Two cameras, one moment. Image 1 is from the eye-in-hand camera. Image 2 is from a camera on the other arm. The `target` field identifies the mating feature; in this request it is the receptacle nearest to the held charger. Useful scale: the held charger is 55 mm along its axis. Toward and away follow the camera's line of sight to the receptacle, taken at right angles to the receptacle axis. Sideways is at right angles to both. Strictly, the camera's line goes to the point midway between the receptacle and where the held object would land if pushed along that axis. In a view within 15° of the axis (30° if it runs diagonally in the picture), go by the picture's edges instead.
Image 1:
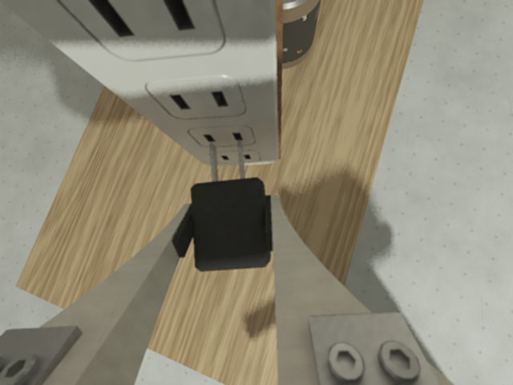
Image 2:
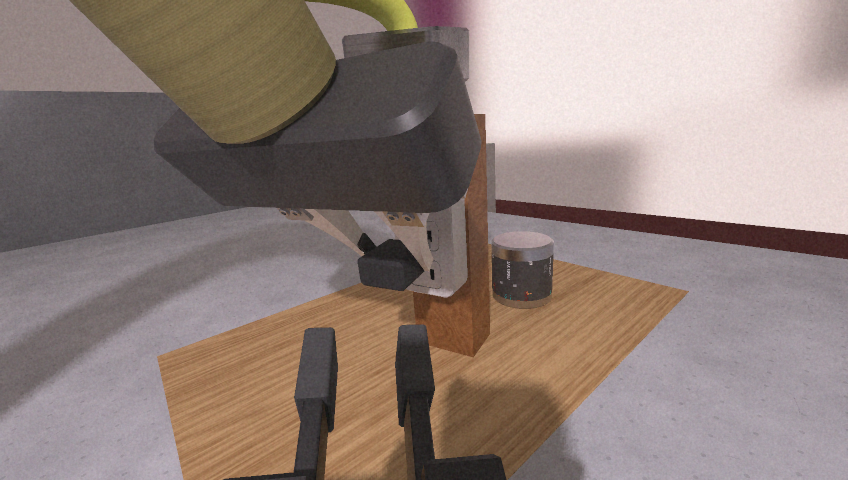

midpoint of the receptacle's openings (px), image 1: [223, 137]
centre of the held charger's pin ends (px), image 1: [226, 143]
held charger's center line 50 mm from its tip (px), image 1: [234, 254]
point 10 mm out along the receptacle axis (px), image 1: [223, 159]
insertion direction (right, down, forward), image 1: [-0.01, -0.99, 0.15]
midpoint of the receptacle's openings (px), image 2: [421, 235]
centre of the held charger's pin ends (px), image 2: [421, 242]
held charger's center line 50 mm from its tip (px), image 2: [383, 272]
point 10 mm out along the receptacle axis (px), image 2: [414, 239]
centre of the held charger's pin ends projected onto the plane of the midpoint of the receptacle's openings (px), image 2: [422, 242]
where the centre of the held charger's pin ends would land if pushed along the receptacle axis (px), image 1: [226, 141]
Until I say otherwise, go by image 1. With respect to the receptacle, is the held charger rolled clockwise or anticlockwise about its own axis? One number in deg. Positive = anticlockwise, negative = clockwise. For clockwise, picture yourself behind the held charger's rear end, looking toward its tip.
-1
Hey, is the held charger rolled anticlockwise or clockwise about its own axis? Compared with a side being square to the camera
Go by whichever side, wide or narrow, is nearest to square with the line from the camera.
anticlockwise
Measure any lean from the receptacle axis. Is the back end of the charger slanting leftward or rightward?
It slants rightward.
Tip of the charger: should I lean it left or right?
Right.
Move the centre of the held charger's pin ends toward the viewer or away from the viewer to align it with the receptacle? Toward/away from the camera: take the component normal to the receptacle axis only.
toward
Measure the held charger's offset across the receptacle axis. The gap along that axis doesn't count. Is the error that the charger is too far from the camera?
Yes
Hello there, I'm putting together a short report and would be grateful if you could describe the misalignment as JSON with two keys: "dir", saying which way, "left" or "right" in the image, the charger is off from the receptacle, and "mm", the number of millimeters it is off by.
{"dir": "right", "mm": 1.2}
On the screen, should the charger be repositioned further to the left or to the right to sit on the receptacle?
It should be repositioned further to the left.
